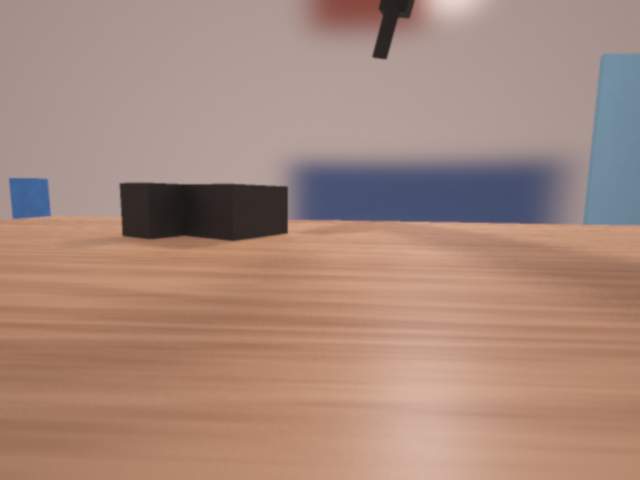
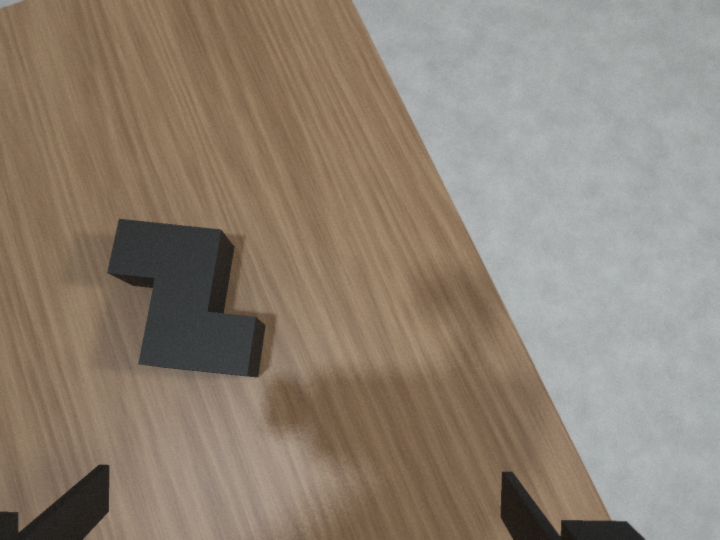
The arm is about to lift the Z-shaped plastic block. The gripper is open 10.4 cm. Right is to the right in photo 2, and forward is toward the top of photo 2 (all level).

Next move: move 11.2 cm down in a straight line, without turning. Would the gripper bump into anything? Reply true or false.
false
